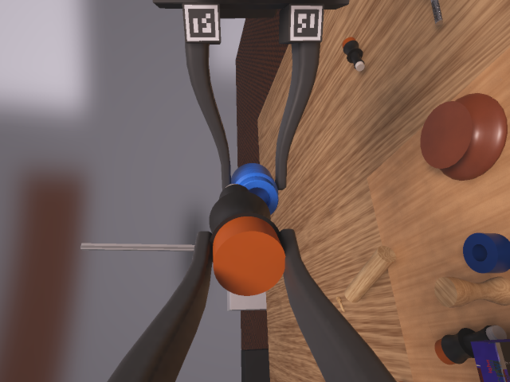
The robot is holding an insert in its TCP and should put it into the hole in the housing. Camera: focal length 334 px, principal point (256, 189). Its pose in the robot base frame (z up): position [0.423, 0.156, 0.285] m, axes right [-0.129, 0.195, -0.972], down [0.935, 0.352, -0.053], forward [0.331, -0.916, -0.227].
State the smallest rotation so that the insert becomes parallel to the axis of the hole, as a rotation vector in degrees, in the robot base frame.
[1, 0, -3]
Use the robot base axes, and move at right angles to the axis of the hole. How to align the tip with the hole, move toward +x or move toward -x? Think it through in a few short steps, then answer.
Move to the right ≈ 11.2 mm, along [-0.32, 0.08, -0.94]
Move away from the viewer ≈ 10.4 mm, along [0.95, 0.03, -0.32]
x: 11.2 × -0.32 + 10.4 × 0.95 = 6.3 mm
Answer: +x
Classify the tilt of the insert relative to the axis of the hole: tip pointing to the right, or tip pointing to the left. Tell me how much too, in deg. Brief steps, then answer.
Tip at (234, 195)
50 mm back along its center line: (244, 237)
If it were straight, that would be at (241, 242)
The difference has a component of 3.8 px to the right
At about 2.61 px/mm, that's 3.8 / 2.61 = 1.5 mm
Its tail end leans asin(1.5 / 50) = 2° that way, so its tip points to the left
Answer: Left, 2°
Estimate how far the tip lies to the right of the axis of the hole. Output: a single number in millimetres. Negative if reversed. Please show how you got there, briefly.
Tip at (234, 195), hole at (257, 201)
Gap along the axis ≈ 10.8 mm
Pushed straight in, it lands at (233, 188)
Its miss has a component of 20.0 px to the left
Scale that way ≈ 1.79 px/mm
Offset = 20.0 / 1.79 = 11.2 mm
Answer: -11.2
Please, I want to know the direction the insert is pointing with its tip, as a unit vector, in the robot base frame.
[0.04, -1.00, -0.07]
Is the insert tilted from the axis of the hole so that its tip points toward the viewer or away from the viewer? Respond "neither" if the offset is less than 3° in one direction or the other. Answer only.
neither
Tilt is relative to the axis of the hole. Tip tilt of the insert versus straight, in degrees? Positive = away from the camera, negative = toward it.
+2°
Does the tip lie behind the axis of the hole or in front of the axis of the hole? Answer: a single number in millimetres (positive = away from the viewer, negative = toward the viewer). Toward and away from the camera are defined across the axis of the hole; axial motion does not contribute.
-10.4
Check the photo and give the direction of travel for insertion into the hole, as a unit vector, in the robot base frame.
[0.00, -1.00, -0.09]
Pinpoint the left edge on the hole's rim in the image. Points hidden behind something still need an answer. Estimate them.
(243, 204)
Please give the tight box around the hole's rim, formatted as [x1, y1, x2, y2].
[243, 188, 270, 213]
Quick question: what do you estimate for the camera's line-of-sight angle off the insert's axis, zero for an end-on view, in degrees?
19°
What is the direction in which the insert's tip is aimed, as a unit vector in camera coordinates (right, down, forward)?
[-0.13, -0.30, 0.94]
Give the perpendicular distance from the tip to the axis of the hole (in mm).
15.3 mm
